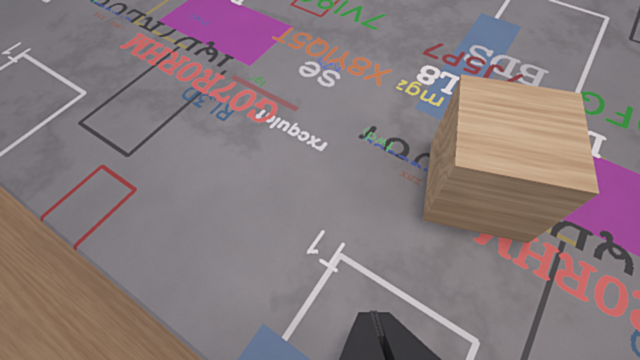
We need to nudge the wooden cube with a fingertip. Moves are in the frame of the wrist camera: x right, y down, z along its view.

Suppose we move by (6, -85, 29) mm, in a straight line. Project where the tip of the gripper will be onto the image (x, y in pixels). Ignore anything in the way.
(376, 128)

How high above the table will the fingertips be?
43 mm

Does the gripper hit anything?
No.

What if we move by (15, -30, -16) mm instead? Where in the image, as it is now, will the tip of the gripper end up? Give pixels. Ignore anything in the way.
(419, 258)

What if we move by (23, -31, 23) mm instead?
(414, 239)
